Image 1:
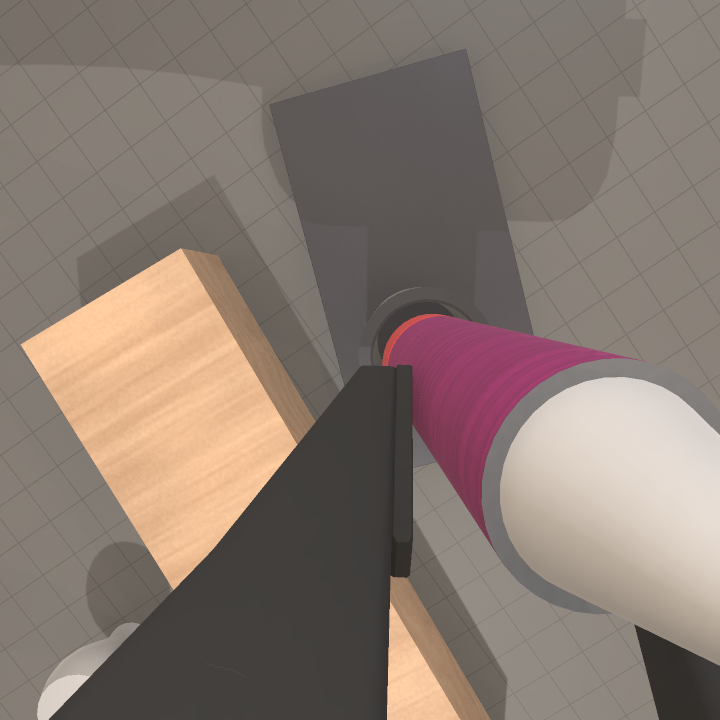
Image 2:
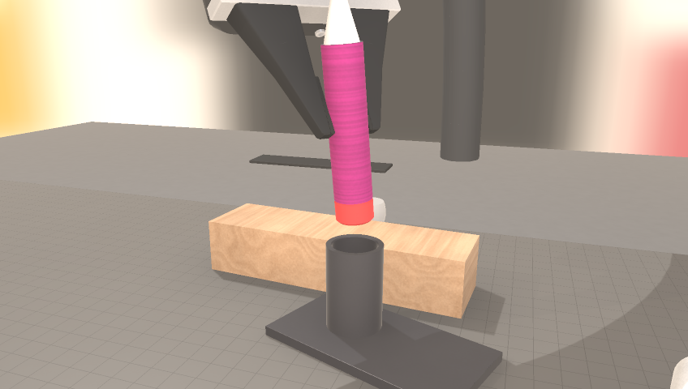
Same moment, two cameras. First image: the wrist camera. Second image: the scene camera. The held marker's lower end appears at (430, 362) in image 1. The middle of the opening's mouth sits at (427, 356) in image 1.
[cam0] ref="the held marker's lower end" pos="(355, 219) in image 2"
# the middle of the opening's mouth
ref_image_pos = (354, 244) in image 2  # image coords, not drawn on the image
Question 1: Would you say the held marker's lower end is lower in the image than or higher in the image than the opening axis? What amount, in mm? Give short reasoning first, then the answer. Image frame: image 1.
Leading end at (430, 362), opening at (427, 356)
Gap along the axis ≈ 11.2 mm
Pushed straight in, it lands at (427, 356)
Its miss has a component of 0.1 px up in the image
Scale that way ≈ 5.49 px/mm
Offset = 0.1 / 5.49 = 0.0 mm
Answer: 0.0 mm
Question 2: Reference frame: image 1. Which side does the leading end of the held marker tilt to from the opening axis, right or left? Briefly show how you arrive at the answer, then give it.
Leading end at (430, 362)
50 mm back along its center line: (513, 420)
If it were straight, that would be at (460, 419)
The difference has a component of 53.1 px right
At about 10.75 px/mm, that's 53.1 / 10.75 = 4.9 mm
Its rear end leans asin(4.9 / 50) = 6° that way, so its leading end points left
Answer: left
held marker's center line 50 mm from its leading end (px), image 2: (346, 101)
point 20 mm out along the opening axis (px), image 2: (355, 199)
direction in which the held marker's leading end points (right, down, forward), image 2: [0.08, 0.94, 0.33]
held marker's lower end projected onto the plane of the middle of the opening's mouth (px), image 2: (354, 244)
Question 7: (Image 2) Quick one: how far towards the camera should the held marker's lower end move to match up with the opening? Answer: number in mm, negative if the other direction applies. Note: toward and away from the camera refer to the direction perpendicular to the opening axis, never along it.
0.0
